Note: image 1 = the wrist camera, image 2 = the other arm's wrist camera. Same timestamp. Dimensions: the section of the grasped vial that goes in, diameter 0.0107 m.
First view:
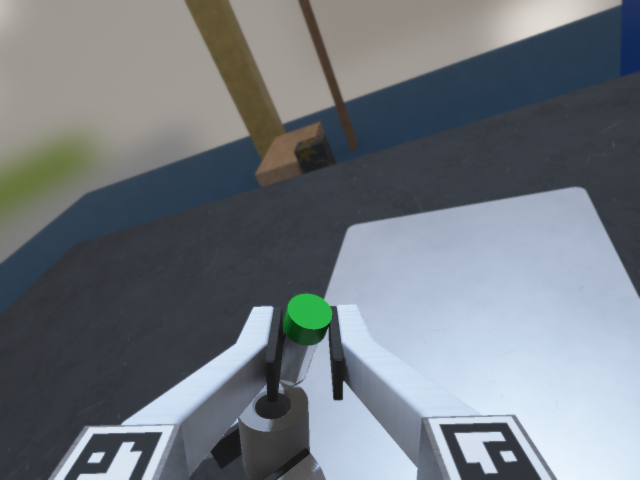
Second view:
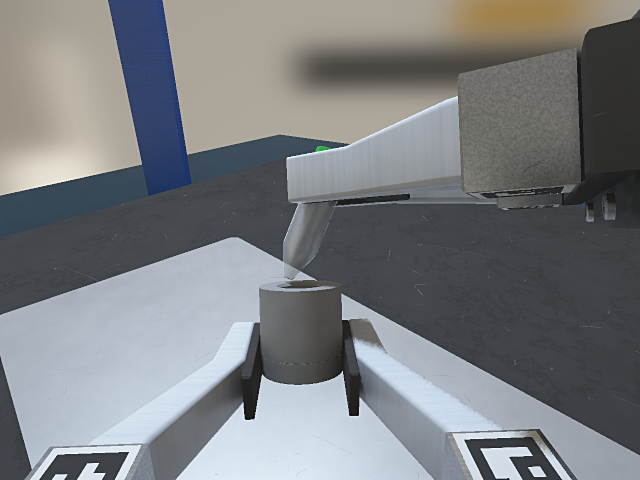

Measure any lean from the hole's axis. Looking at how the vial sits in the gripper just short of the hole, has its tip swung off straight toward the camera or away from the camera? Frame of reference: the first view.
Its tip has swung 20° away from the camera.
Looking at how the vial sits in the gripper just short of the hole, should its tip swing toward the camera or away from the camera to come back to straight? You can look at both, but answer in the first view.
Its tip should swing 20° toward the camera.
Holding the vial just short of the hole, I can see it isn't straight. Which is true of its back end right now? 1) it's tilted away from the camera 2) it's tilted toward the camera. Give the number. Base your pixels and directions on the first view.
2
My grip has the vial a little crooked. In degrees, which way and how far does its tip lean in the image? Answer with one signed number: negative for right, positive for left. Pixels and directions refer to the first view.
11°
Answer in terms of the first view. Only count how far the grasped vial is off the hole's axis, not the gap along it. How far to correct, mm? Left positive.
4.6 mm
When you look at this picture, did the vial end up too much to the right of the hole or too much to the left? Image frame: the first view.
right
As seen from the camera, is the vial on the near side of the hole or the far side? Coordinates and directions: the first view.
far
